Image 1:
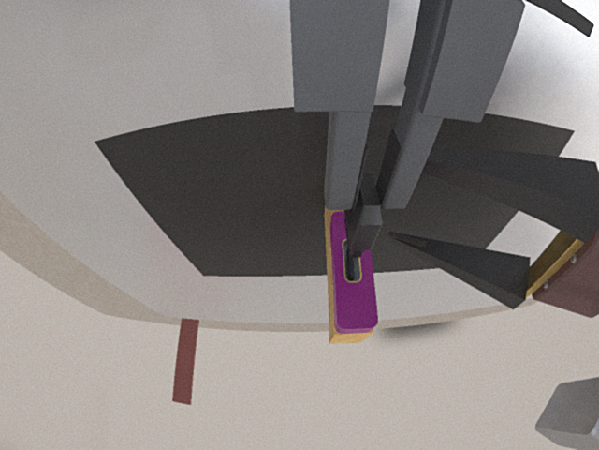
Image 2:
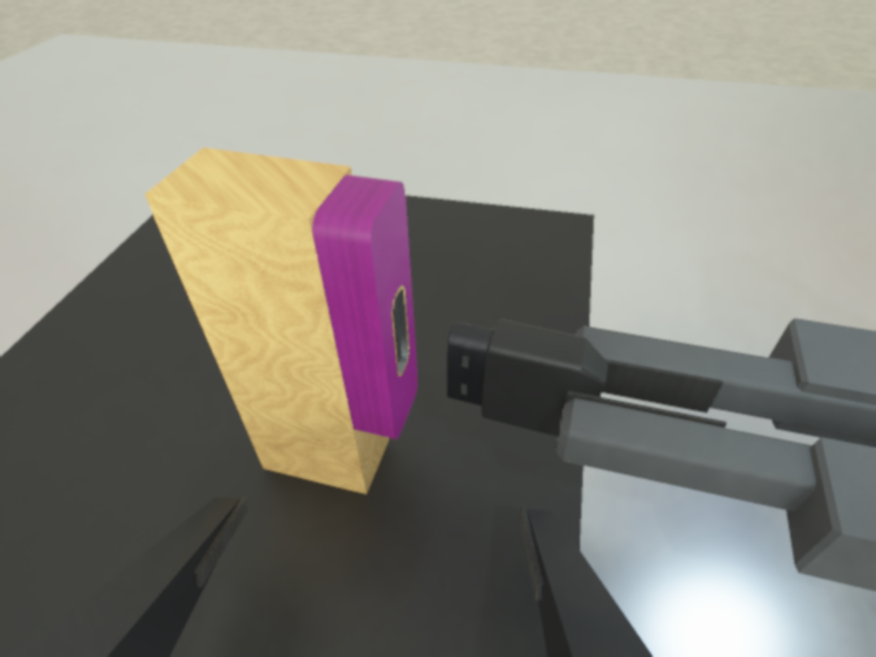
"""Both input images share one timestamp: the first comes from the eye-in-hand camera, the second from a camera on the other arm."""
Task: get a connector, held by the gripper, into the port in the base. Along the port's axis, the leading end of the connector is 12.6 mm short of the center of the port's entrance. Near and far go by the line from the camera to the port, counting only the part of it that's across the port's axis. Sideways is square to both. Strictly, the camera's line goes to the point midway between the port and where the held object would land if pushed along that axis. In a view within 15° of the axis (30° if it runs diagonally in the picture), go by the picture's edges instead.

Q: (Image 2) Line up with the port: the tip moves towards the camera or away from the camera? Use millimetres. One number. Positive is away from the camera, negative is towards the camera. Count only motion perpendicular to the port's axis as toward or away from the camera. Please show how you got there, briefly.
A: Image 2: tip at [450, 360], port at [401, 333]
Image 1: tip at [353, 236], port at [351, 259]
Let g be the gap along the axis, d the offset away from image 2's camera, and s the offset downward in image 2
s ≈ 4.5 mm
In image 2 it looks 13.6 mm out along the axis: 0.96 g + 0.27 d = 13.6
In image 1 it looks -2.9 mm across the axis (right is positive): -0.9 d + 0.44 s = -2.9
Solving: g = 12.6 mm, d = 5.4 mm
=> -5.4

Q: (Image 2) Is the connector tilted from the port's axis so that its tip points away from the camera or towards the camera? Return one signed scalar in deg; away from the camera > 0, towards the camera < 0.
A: 0

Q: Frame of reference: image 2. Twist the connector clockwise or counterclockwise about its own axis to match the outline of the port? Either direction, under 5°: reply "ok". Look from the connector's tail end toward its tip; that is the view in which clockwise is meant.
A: ok

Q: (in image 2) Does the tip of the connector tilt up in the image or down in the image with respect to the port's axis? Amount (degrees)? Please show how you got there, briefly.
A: Tip at [450, 360]
30 mm back along its center line: [570, 389]
If it were straight, that would be at [571, 384]
The difference has a component of 5.2 px down in the image
At about 4.15 px/mm, that's 5.2 / 4.15 = 1.3 mm
Its tail end leans asin(1.3 / 30) = 2° that way, so its tip points up in the image
=> 2° up

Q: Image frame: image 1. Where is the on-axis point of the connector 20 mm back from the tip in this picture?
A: [360, 213]

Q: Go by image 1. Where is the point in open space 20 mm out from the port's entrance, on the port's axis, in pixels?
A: [357, 241]

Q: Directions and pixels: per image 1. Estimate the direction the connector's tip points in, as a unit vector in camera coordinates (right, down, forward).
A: [-0.01, 0.57, 0.82]

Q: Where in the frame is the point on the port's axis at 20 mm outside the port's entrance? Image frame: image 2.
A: [480, 347]

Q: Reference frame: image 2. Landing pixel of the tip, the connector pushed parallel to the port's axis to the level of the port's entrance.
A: [403, 351]

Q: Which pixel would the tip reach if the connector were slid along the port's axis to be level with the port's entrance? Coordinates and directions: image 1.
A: [350, 248]

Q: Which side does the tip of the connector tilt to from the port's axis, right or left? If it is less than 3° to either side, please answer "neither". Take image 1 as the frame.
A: neither
